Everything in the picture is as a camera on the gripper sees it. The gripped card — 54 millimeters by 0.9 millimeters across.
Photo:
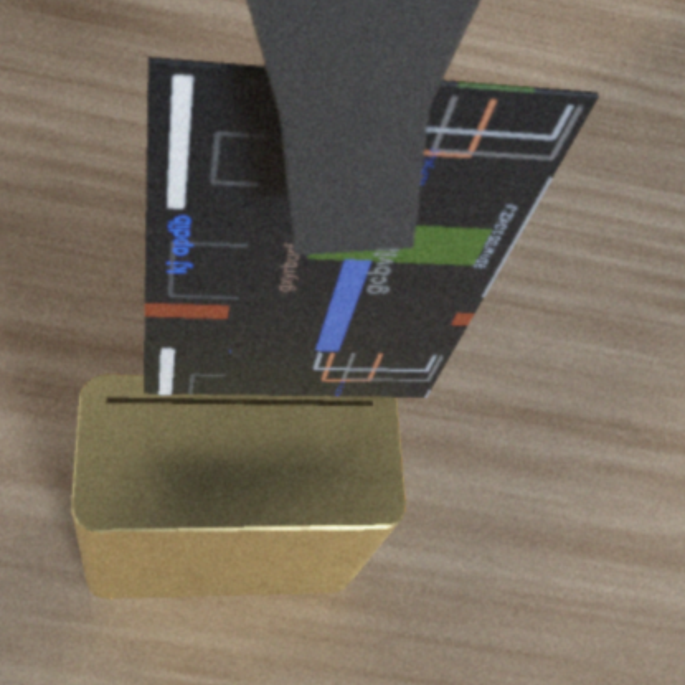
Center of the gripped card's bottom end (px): (288, 394)
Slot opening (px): (242, 401)
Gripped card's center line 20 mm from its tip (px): (303, 344)
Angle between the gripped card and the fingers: 10.8 degrees
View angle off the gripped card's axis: 26.6 degrees
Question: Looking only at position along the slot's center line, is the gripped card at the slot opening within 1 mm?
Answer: No
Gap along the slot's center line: 15.9 mm
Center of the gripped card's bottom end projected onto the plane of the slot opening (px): (278, 424)
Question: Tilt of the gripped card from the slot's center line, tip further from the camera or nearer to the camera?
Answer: Nearer
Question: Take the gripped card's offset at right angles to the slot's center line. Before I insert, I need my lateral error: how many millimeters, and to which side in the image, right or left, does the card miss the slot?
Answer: 8.3 mm, right
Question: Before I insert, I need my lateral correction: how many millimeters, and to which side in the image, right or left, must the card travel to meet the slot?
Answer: 8.3 mm, left
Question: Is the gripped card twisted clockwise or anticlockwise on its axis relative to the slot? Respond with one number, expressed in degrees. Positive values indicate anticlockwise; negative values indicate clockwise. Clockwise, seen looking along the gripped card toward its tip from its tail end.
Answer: 0.0
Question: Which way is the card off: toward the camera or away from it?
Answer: Toward the camera, 2.8 mm.
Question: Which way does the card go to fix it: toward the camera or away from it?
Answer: Away from the camera, 2.8 mm.
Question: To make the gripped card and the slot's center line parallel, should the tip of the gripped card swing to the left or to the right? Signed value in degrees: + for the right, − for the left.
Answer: -0.7
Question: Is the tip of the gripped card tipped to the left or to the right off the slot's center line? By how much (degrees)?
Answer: 0.7 degrees right
